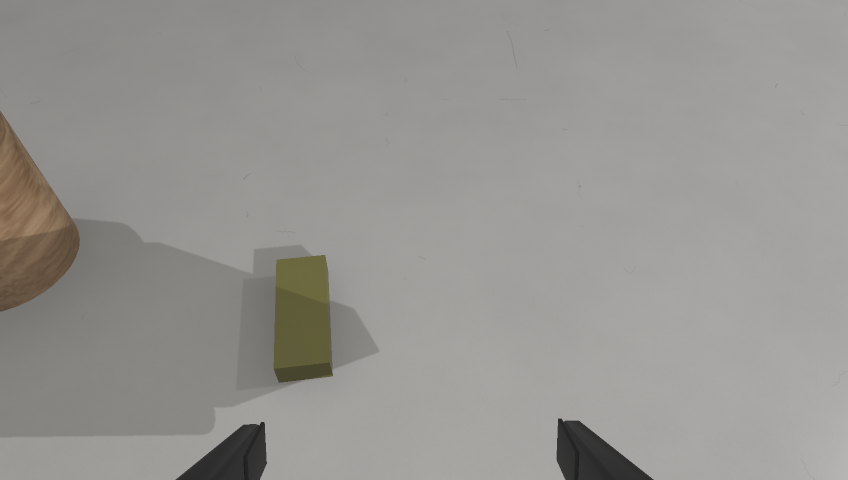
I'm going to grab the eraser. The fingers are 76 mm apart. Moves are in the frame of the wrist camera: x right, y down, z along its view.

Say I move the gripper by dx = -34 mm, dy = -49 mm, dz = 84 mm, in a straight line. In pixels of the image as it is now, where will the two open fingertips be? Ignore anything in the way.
[237, 249] and [426, 248]

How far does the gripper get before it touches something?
All the way

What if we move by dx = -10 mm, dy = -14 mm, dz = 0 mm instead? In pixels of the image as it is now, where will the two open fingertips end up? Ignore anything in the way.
[227, 390] and [519, 387]
